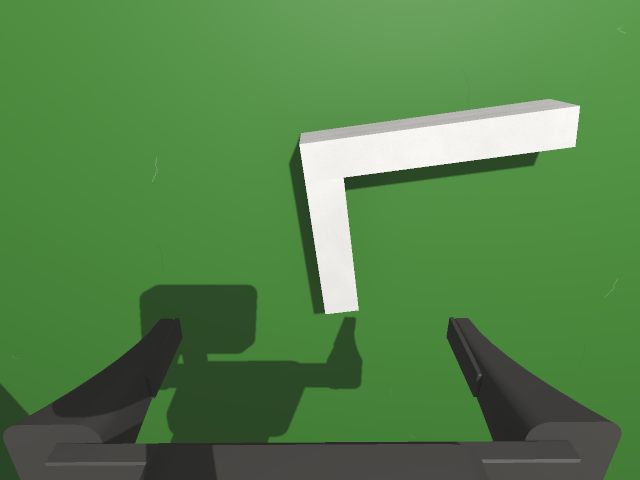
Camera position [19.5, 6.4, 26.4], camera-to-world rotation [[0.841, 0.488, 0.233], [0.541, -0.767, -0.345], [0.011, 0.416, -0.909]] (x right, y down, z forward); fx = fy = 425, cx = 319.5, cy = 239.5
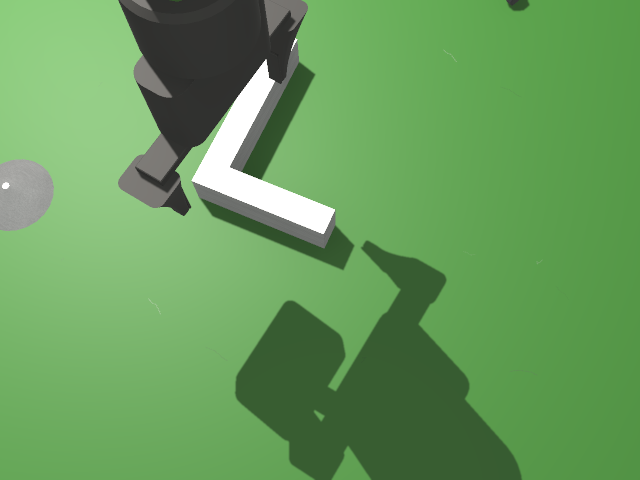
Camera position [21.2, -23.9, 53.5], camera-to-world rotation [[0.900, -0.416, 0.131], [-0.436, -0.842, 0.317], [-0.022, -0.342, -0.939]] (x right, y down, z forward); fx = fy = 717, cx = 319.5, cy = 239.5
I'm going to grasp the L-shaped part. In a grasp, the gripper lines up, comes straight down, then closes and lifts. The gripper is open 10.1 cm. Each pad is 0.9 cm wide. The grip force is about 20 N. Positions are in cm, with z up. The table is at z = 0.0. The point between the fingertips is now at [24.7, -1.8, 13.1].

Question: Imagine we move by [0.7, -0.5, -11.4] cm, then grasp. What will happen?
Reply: It's held firmly, and lifts cleanly.
